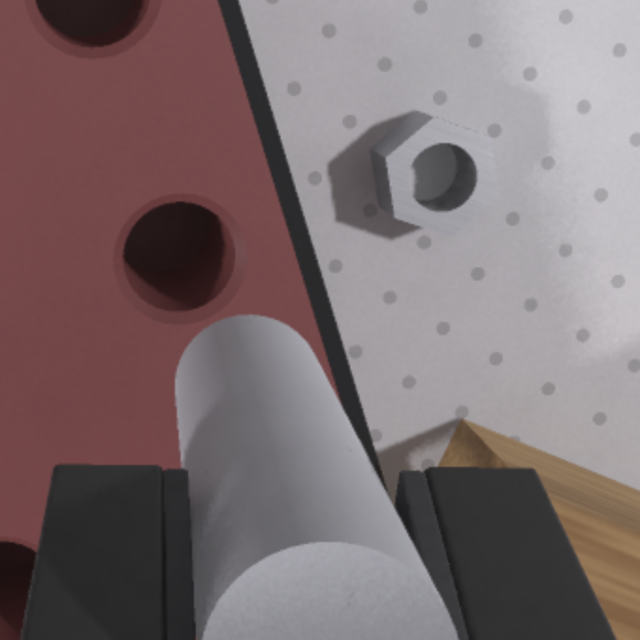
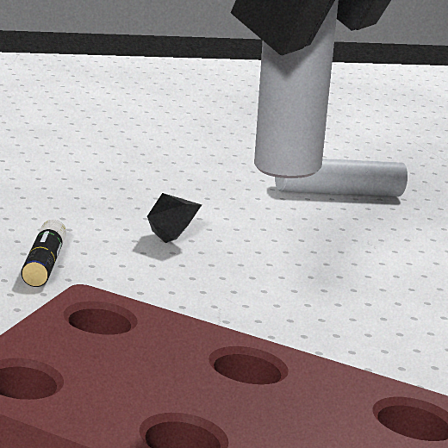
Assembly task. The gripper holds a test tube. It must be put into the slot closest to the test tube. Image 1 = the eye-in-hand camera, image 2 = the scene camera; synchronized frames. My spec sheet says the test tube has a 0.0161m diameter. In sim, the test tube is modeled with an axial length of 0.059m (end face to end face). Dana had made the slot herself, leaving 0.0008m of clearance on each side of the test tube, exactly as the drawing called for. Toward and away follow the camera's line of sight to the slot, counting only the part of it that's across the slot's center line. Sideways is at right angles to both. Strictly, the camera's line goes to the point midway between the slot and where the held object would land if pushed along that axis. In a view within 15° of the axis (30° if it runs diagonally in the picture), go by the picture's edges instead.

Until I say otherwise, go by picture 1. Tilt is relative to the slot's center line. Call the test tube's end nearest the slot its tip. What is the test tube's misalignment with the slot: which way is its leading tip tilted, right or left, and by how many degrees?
Right, 4 degrees

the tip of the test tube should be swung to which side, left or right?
left

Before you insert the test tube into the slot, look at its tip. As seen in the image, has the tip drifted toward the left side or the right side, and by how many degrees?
The right side, 4 degrees

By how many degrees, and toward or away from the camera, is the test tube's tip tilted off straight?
5 degrees, away from the camera.
